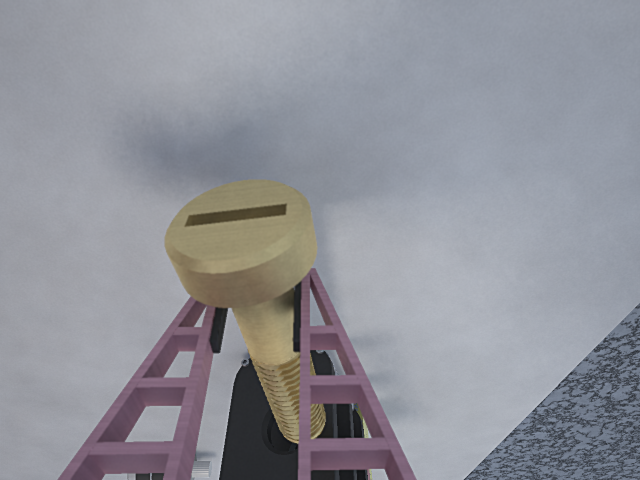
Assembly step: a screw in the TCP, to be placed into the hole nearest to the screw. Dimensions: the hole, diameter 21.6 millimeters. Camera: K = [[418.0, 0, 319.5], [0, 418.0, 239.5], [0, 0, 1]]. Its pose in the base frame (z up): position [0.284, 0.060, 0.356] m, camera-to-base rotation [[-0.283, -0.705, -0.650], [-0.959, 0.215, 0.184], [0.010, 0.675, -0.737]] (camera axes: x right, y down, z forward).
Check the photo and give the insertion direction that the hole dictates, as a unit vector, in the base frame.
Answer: [-1.00, 0.00, 0.00]
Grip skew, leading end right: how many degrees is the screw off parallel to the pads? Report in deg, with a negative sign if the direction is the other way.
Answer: 8
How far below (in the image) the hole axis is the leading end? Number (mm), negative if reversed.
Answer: 4.4
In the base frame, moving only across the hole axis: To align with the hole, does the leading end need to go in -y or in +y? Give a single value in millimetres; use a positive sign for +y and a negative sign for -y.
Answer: 10.5
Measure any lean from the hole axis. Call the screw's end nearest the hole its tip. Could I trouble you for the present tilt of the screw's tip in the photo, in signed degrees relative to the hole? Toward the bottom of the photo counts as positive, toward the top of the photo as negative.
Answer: +3°
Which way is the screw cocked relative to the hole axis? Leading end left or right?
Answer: Left
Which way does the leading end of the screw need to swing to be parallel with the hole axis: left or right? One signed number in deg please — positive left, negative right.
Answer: -9
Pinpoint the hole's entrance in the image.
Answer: (288, 424)
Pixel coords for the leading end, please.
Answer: (302, 420)
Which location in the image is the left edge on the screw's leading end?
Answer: (281, 421)
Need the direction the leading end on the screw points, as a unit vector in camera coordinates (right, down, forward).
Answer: [0.13, 0.76, 0.63]
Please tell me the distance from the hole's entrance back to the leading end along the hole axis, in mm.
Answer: 11.2 mm
